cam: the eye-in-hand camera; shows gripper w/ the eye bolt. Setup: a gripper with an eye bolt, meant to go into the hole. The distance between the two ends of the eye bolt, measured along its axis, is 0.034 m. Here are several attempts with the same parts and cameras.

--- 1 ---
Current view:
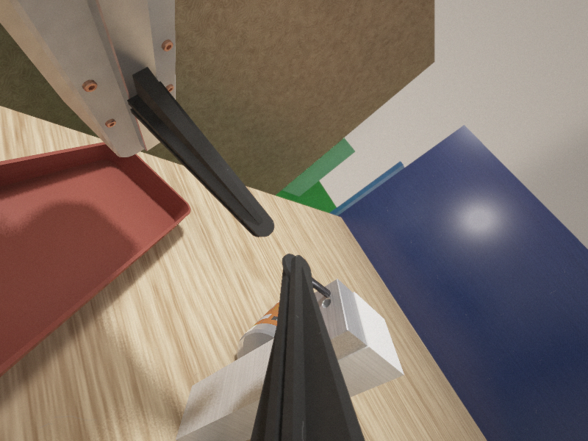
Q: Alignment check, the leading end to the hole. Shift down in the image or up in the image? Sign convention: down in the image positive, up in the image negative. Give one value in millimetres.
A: 3.9

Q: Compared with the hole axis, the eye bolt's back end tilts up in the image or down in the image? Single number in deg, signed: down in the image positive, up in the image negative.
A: 3

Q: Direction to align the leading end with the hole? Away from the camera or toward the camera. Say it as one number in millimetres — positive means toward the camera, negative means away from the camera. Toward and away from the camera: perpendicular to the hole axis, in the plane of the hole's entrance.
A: 2.8

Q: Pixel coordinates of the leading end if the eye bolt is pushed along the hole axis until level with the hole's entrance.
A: (328, 294)

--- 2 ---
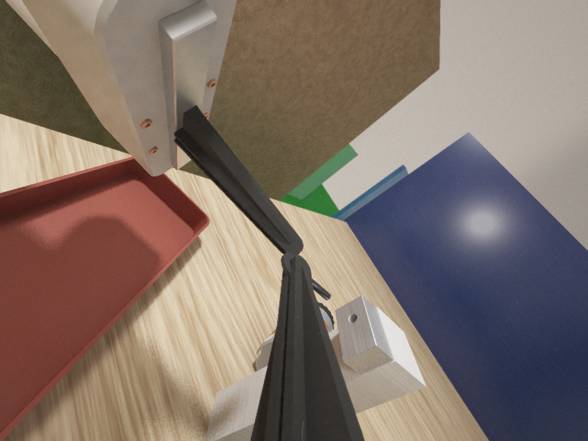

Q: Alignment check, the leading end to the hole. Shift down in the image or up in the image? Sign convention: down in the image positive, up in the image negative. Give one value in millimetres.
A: 0.0

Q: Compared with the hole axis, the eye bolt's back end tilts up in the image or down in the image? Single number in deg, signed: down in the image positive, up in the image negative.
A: 0

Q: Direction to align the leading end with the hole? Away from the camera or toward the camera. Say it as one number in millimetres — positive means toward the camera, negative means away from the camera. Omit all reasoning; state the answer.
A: 0.0

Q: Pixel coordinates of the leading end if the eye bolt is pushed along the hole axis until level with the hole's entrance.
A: (352, 318)

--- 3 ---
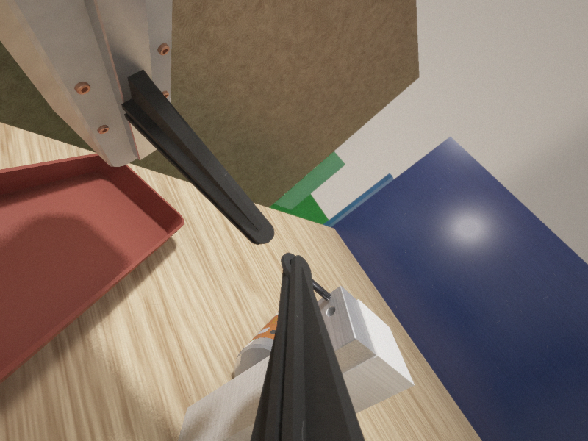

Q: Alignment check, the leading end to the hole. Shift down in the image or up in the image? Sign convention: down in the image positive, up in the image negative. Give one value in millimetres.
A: 4.4

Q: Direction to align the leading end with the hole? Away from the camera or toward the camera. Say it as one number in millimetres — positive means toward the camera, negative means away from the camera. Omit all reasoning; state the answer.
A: 6.6

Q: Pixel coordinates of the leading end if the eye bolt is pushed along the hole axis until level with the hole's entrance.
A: (329, 298)

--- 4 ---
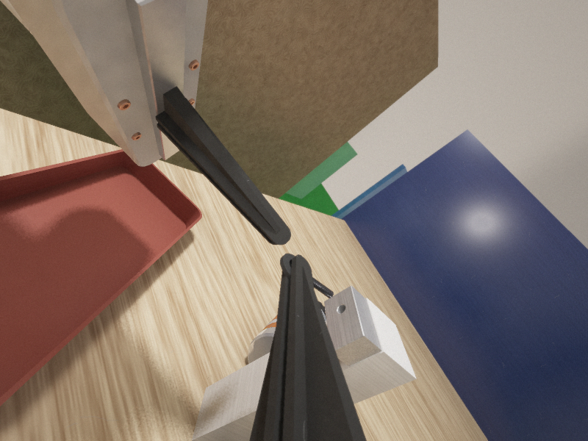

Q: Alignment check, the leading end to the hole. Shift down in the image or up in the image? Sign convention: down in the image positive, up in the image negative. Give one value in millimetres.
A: 1.9

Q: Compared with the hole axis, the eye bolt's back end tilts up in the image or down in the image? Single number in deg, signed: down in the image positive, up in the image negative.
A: 4

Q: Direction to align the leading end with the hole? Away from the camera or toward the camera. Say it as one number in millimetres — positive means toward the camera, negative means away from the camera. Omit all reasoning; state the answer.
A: -0.9

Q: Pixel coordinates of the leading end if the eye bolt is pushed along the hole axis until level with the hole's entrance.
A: (344, 306)

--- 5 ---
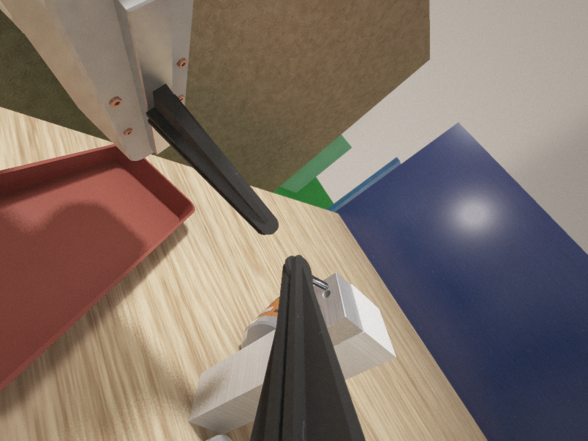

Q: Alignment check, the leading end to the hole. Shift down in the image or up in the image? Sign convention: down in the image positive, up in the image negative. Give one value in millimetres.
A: 2.8

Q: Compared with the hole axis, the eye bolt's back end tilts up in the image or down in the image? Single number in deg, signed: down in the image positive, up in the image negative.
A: 7

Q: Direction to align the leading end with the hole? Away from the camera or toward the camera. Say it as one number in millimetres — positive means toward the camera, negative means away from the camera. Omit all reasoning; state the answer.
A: -3.5

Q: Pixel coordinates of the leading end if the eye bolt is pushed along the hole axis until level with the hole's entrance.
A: (332, 292)

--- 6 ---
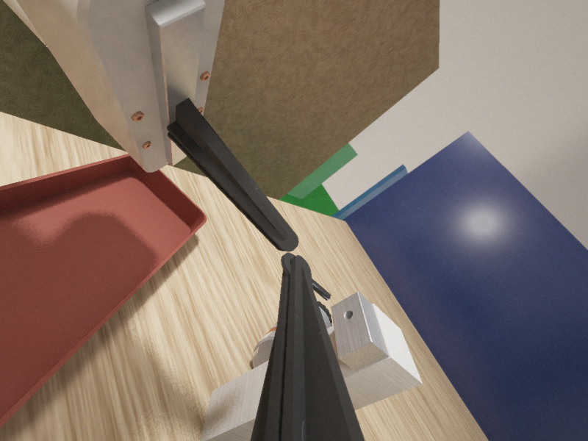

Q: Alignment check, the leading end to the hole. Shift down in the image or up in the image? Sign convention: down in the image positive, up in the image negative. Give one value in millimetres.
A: 0.0

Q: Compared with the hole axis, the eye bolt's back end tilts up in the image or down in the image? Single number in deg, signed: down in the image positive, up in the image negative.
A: 0

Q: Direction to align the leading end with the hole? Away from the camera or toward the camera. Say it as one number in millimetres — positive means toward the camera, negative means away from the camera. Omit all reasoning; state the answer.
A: 0.0

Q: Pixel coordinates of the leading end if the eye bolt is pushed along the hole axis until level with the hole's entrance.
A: (348, 314)

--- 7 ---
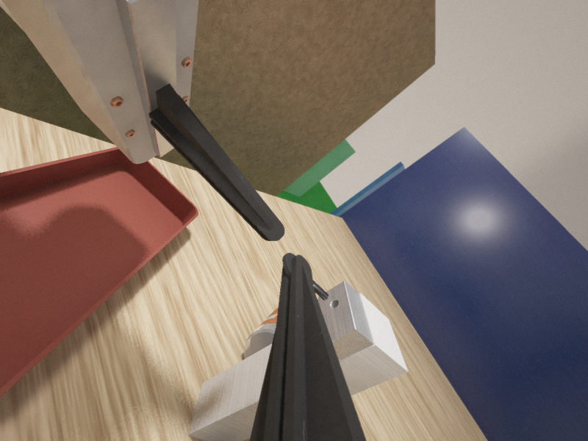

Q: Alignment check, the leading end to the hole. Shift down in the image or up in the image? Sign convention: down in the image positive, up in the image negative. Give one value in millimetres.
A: -0.2

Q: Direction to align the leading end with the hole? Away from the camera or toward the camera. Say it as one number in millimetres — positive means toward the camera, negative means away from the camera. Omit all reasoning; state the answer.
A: -1.6

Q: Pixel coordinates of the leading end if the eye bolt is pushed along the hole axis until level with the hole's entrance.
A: (335, 305)

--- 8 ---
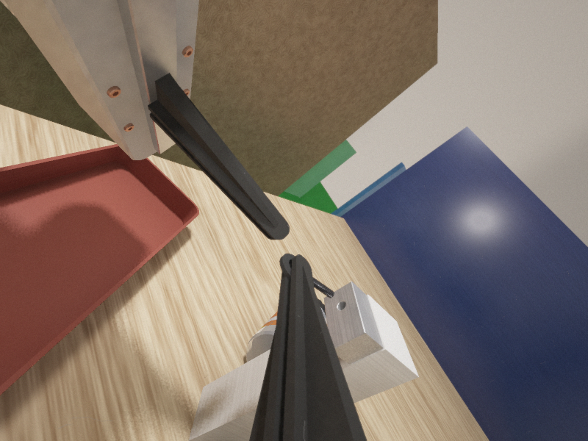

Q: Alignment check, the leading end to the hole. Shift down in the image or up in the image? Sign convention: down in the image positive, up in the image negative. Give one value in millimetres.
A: 0.8

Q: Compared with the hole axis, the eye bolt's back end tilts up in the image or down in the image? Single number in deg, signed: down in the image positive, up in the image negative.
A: 5

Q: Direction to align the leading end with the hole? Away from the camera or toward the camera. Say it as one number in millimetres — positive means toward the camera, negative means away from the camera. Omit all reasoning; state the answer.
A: 1.6

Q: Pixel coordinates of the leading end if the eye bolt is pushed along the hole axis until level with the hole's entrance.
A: (340, 302)
